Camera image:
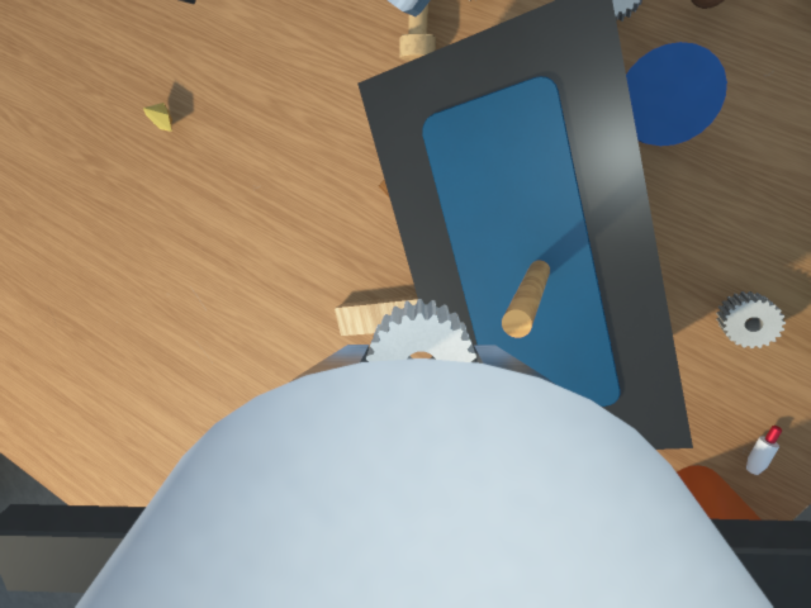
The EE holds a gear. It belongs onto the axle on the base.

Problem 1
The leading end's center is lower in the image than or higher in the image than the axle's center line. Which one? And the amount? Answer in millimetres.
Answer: 7.3 mm lower
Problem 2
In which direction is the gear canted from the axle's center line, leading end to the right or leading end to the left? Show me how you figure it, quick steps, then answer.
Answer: Leading end at (421, 346)
10 mm back along its center line: (421, 357)
If it were straight, that would be at (409, 359)
The difference has a component of 10.9 px to the right
At about 3.47 px/mm, that's 10.9 / 3.47 = 3.1 mm
Its rear end leans asin(3.1 / 10) = 18° that way, so its leading end points to the left
Answer: Left
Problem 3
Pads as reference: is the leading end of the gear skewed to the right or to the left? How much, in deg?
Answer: 0 deg
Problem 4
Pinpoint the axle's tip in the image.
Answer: (516, 323)
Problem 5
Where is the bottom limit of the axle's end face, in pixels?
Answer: (515, 337)
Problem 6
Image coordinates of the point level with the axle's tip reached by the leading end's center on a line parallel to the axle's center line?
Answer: (431, 335)
